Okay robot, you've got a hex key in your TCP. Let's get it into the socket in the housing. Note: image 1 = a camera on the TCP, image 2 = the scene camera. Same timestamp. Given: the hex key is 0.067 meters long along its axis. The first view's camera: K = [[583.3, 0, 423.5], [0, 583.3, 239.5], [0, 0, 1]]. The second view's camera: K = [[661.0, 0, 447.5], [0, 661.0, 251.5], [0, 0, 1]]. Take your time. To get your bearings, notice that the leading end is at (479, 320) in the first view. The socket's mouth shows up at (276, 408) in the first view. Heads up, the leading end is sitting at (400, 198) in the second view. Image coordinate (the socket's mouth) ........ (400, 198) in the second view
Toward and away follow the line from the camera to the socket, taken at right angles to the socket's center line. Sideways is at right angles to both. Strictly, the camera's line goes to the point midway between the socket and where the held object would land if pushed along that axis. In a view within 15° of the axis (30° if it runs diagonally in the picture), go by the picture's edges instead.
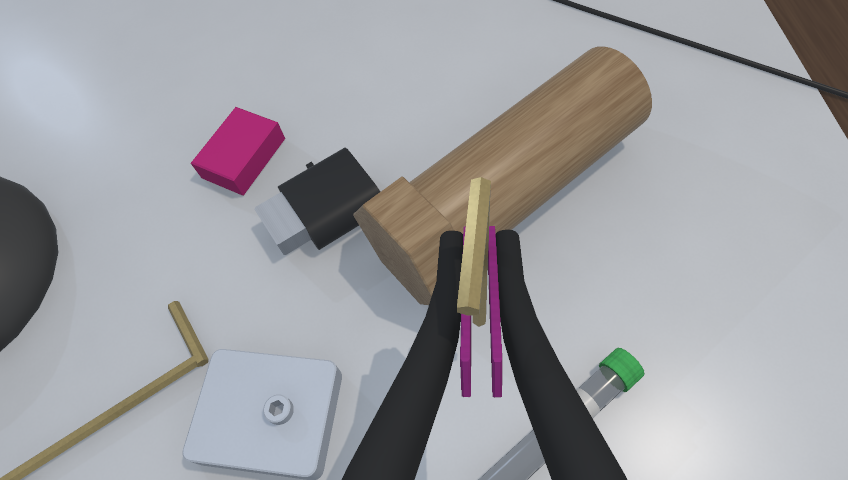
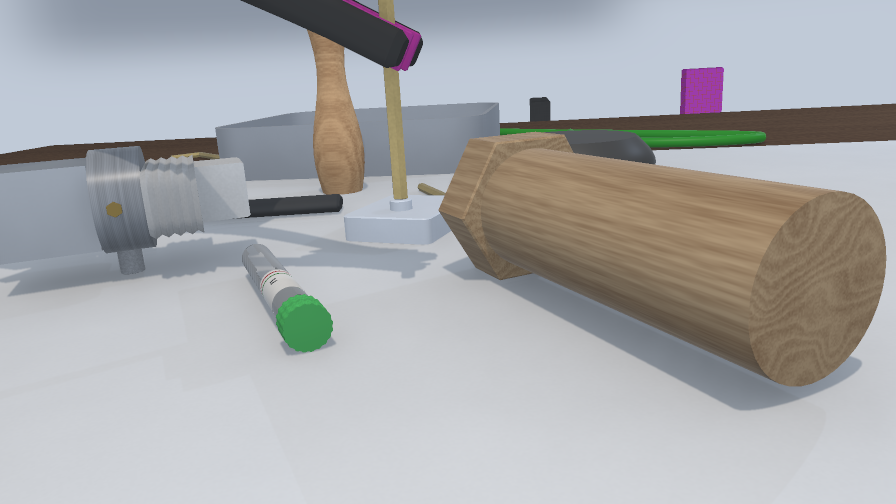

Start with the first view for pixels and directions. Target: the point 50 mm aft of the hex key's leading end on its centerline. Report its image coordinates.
(479, 233)
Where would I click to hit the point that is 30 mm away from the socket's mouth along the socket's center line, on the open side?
(238, 380)
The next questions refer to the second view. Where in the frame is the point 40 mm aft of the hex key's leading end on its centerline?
(388, 37)
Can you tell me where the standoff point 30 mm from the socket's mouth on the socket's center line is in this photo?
(393, 113)
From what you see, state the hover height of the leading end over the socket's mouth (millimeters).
12 mm
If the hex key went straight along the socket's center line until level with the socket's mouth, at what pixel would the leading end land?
(404, 241)
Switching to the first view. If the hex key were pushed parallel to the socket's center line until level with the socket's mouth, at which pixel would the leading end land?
(479, 334)
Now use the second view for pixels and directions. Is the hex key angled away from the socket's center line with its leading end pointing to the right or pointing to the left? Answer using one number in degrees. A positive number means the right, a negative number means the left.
0.0
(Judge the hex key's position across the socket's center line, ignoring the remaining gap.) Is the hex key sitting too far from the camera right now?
No
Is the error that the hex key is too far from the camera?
No
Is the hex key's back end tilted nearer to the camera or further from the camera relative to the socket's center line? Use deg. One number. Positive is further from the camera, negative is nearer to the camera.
-0.1
